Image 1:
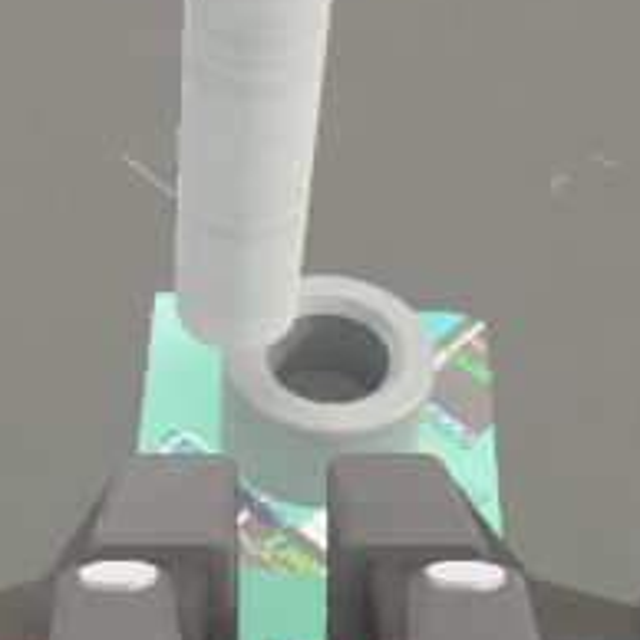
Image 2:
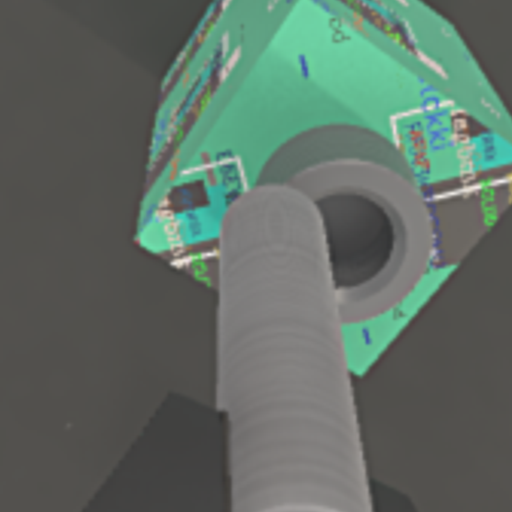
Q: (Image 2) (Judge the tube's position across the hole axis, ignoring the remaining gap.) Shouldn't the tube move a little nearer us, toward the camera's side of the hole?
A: No

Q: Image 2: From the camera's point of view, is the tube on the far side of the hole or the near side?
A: The near side

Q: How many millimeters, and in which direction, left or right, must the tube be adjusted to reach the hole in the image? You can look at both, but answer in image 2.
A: 11.6 mm, right
